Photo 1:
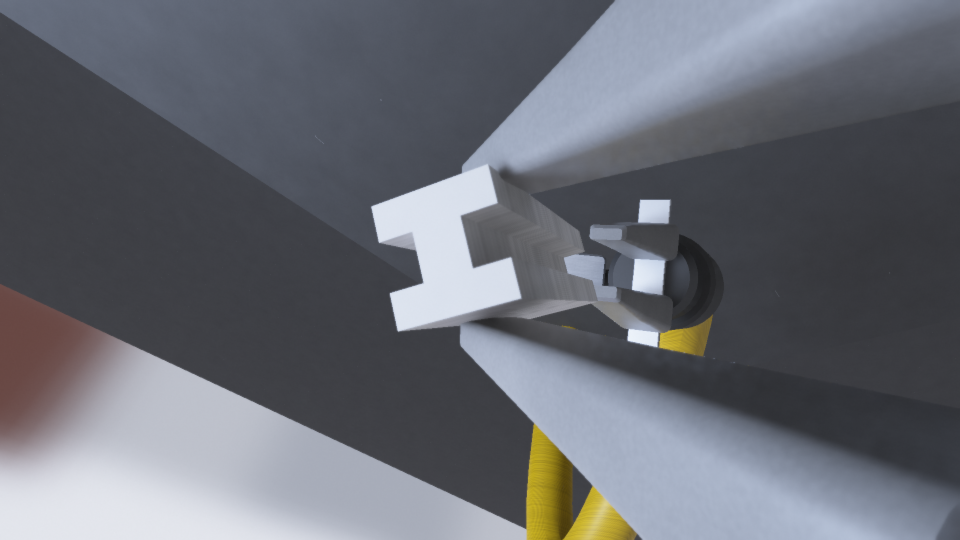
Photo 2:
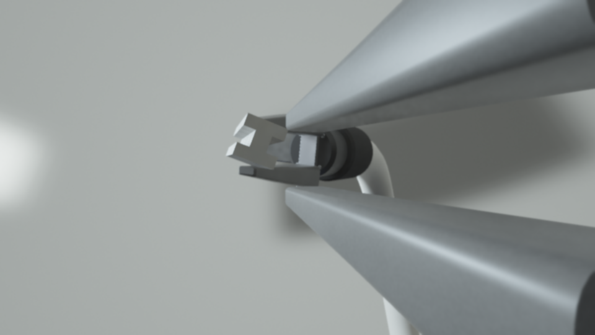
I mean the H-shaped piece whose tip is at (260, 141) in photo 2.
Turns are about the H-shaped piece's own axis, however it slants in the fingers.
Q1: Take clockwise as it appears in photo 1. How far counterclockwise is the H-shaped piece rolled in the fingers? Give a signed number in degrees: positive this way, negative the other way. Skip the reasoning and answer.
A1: 16
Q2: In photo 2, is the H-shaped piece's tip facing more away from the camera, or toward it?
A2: toward
